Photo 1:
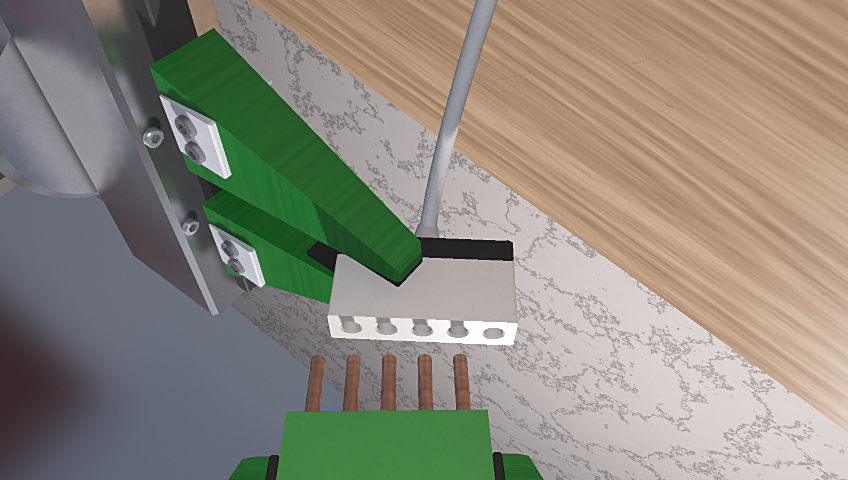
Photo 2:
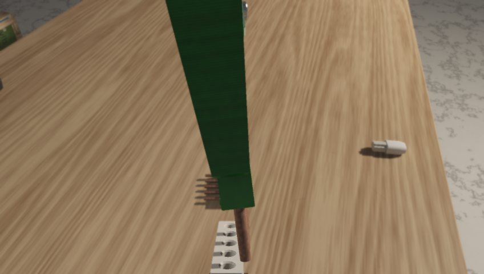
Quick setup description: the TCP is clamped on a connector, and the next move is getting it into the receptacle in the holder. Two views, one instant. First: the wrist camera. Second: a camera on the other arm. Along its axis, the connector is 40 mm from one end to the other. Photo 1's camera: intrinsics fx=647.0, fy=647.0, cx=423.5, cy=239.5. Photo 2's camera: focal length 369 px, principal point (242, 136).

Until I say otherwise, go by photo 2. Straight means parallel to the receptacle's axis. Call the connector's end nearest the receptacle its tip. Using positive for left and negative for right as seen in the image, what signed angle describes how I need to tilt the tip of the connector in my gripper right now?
7°
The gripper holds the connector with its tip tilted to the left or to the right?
The tip is tilted to the right.
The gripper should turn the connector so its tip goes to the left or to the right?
So the tip goes to the left.
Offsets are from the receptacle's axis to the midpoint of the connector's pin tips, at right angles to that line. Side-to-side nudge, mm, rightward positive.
-5.4 mm
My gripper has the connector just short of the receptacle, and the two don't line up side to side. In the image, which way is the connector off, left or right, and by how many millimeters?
Right, 5.4 mm
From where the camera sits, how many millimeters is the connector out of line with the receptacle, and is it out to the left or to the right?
5.4 mm, to the right
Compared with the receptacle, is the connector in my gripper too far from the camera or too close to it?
It's too close to the camera.
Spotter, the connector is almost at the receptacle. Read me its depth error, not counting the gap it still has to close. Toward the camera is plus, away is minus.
+7.3 mm
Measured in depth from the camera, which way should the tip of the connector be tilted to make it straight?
Away from the camera
